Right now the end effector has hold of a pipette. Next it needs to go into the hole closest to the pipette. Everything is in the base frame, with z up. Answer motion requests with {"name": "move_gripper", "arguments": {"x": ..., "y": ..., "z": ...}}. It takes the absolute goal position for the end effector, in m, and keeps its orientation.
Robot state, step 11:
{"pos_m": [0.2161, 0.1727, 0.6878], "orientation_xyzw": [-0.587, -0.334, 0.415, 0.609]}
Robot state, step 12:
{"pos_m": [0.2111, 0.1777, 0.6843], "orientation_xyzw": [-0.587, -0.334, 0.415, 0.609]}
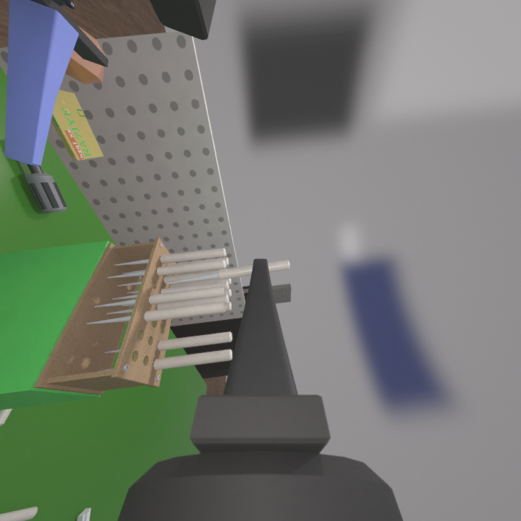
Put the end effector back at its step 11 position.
{"name": "move_gripper", "arguments": {"x": 0.2161, "y": 0.1727, "z": 0.6878}}
